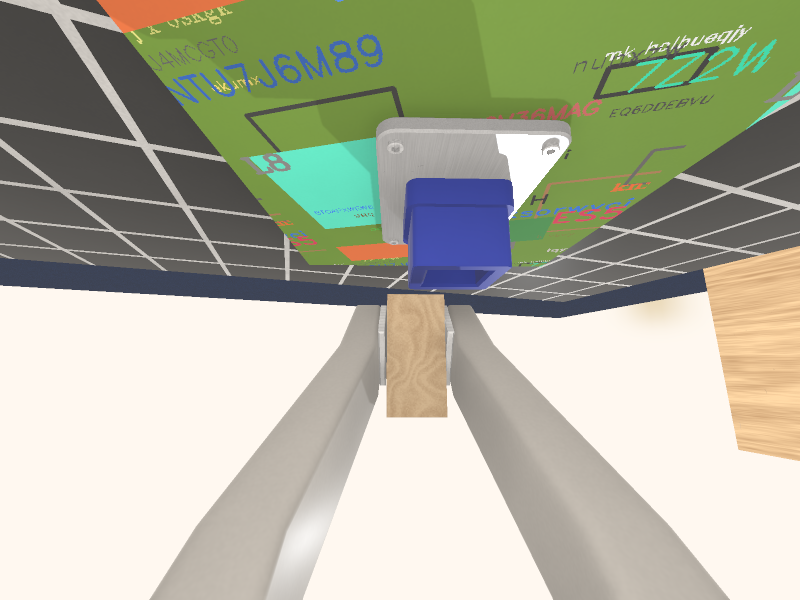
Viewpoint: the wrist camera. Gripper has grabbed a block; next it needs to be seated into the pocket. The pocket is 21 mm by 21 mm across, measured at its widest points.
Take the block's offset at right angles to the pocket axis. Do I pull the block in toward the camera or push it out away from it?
Pull it in toward the camera, 4 mm.
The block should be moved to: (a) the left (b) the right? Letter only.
b
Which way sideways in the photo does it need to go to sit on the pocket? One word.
right
